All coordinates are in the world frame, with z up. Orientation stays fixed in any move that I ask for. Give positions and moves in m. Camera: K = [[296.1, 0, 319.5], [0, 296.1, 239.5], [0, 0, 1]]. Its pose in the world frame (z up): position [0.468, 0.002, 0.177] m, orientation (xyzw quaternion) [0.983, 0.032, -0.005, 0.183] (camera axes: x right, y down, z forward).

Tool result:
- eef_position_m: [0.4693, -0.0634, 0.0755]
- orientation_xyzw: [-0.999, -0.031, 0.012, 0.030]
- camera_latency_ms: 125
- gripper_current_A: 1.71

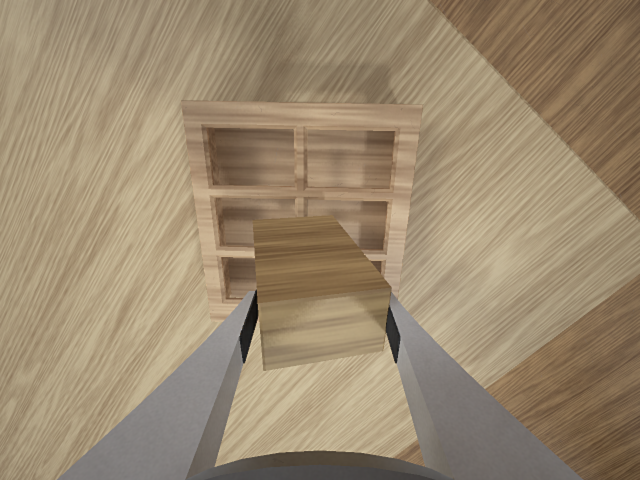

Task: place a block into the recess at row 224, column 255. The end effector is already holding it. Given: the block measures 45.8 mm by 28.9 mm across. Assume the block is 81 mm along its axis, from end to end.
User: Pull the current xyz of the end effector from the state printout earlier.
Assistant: [0.4693, -0.0634, 0.0755]
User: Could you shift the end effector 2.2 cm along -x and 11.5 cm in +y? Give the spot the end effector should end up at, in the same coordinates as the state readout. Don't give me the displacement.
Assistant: [0.4473, 0.0516, 0.0755]
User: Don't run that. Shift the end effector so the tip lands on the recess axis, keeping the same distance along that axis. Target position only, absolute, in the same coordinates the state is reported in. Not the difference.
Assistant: [0.4439, -0.0594, 0.0755]
